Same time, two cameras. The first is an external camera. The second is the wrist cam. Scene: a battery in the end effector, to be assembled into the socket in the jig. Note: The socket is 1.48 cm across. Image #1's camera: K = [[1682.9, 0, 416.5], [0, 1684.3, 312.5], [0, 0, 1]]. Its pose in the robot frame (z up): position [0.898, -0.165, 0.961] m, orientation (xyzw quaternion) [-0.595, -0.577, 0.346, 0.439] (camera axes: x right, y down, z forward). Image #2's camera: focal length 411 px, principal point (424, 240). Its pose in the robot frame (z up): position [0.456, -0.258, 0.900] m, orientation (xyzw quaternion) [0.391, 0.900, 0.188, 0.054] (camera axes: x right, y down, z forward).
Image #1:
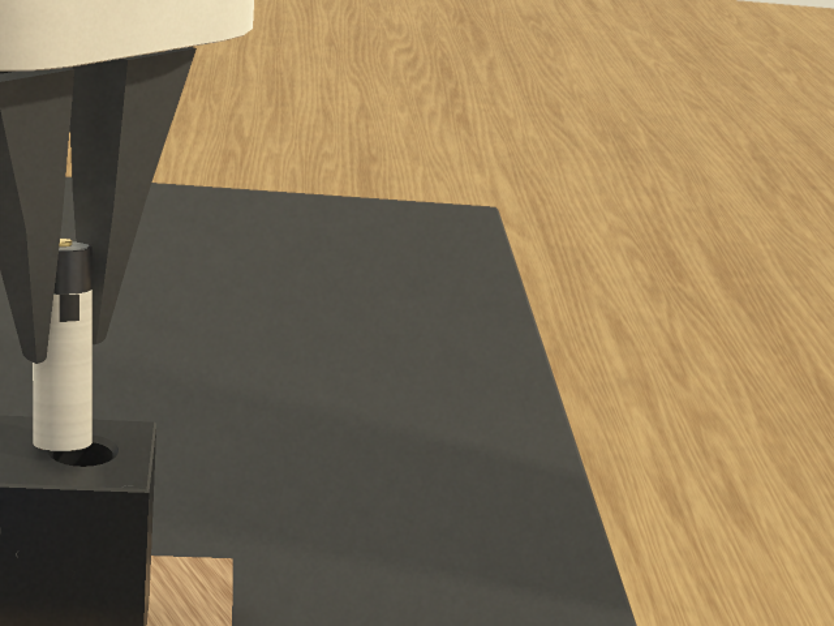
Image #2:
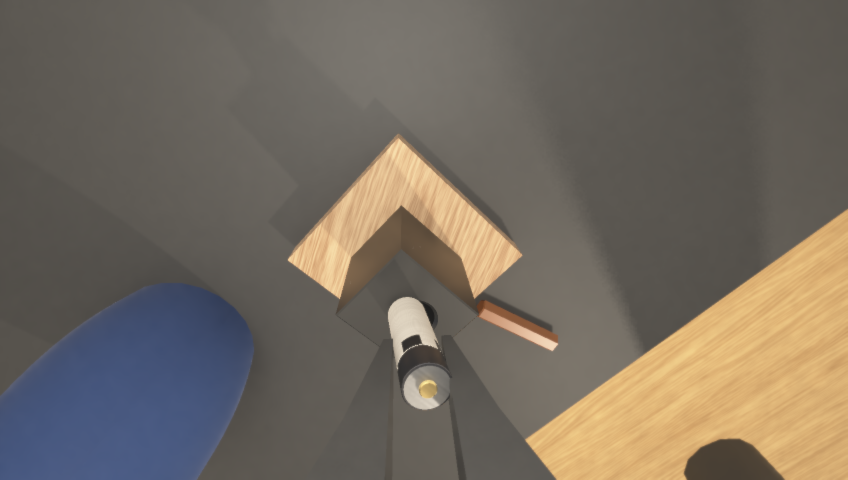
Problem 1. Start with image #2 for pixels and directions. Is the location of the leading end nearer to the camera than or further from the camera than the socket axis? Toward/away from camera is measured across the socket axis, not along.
nearer
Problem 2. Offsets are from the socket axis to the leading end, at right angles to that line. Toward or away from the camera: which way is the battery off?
Toward the camera
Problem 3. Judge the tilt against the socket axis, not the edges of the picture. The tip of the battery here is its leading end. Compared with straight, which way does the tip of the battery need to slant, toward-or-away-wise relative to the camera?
Toward the camera
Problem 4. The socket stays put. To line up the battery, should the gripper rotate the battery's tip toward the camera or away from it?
Rotate the tip 9° toward the camera.
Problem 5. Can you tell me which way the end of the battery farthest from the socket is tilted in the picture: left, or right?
Right
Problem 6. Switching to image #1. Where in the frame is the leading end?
(62, 444)
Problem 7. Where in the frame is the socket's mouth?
(83, 450)
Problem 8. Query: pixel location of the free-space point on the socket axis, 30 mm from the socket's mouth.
(85, 339)
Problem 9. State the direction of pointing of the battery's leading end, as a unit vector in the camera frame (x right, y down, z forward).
[-0.04, 0.98, 0.20]
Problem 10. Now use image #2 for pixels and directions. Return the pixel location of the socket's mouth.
(415, 319)
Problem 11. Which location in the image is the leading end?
(406, 314)
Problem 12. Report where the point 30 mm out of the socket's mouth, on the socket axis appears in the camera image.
(418, 371)
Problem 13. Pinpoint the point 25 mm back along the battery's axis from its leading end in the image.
(415, 344)
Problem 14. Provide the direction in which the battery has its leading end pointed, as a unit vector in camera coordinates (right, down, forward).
[-0.15, -0.22, 0.96]
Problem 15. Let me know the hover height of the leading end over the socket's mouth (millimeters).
1.4
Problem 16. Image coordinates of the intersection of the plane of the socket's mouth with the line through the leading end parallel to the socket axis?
(406, 312)
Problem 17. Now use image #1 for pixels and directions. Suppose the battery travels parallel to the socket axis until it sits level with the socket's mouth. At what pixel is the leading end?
(62, 449)
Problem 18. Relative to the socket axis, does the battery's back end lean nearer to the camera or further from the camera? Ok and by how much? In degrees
11° further
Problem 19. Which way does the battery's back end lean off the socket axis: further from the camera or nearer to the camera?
further
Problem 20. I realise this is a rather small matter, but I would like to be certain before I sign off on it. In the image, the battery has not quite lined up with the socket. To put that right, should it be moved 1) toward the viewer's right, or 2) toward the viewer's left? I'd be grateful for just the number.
1
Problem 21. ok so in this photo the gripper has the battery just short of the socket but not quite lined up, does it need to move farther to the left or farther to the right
farther to the right
